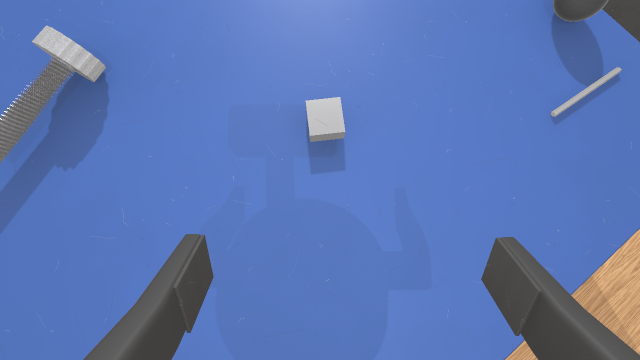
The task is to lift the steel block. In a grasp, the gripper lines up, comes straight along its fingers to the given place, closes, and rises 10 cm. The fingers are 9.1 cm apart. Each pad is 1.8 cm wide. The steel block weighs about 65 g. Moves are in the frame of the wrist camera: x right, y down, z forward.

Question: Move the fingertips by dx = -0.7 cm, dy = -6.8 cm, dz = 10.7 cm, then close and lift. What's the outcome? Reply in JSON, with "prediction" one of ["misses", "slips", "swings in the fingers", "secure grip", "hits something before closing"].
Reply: {"prediction": "secure grip"}

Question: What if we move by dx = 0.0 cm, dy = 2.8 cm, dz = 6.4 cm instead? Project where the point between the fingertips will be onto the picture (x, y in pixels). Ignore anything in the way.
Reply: (337, 280)

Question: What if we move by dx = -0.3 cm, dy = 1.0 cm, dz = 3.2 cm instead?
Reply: (335, 263)

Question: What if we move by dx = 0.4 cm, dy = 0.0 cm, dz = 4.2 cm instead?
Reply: (349, 234)

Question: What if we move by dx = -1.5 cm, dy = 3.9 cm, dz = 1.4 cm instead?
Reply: (306, 352)

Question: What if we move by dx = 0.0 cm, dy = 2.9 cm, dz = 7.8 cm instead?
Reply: (336, 274)

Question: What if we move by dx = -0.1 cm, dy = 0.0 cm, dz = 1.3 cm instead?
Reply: (342, 248)

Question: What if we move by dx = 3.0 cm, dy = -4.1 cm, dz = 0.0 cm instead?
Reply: (439, 132)

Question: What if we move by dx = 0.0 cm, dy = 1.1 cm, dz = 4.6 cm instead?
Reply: (339, 255)
